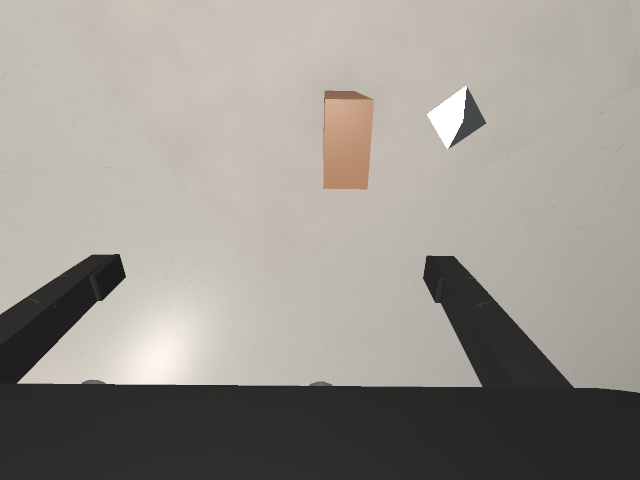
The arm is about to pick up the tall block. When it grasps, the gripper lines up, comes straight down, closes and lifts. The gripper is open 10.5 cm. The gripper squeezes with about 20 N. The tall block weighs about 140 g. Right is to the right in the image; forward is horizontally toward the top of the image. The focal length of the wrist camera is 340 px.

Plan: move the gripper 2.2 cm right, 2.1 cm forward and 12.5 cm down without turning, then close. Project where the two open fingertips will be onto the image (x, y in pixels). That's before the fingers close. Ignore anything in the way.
(250, 141) and (411, 142)

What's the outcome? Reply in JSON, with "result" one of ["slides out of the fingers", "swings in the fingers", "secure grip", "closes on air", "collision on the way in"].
{"result": "secure grip"}
